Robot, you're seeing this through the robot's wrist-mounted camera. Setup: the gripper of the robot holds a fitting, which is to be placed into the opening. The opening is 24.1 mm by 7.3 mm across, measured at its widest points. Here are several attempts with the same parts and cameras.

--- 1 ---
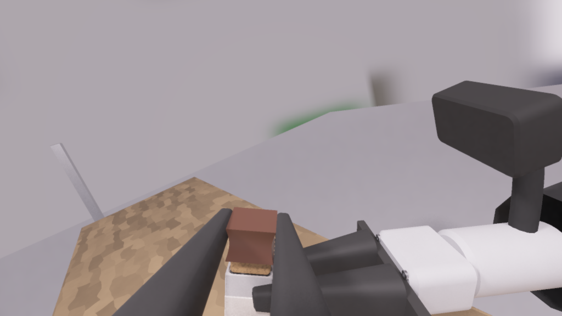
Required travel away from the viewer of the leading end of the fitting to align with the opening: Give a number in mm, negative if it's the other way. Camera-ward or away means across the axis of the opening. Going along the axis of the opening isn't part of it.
0.0

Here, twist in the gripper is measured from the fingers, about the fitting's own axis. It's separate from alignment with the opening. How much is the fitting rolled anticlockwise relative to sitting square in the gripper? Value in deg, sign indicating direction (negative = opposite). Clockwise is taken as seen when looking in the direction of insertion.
0.0

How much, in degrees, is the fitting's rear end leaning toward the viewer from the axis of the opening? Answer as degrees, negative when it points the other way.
0.0

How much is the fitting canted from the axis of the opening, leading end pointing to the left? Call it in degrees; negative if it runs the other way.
0.0

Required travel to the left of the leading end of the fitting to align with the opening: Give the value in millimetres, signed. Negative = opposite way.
0.0
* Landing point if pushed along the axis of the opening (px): (250, 269)

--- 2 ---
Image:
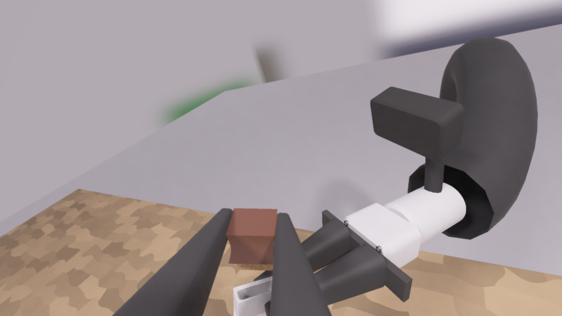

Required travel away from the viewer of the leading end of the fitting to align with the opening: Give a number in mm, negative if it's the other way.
-3.8

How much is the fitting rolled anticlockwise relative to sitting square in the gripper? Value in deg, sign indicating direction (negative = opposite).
0.3

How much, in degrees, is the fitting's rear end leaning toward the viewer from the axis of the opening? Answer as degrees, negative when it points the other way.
4.2

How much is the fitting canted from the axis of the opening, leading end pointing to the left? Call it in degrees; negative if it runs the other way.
-2.8

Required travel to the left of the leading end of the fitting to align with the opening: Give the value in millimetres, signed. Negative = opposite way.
-1.7
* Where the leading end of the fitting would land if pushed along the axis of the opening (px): (255, 283)

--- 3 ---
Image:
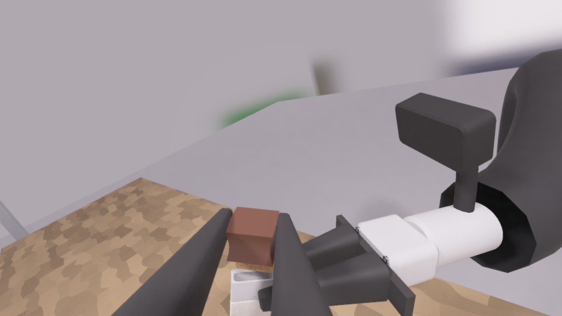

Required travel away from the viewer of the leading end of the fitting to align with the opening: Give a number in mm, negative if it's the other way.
4.4

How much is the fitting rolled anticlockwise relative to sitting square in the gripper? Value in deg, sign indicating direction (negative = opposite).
-7.3

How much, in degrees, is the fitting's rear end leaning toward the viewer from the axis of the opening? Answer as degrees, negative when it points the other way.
4.9

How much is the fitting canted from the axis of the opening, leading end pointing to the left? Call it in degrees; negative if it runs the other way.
-4.7

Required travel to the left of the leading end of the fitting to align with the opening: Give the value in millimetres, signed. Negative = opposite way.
0.6
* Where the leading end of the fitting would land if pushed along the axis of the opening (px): (254, 279)
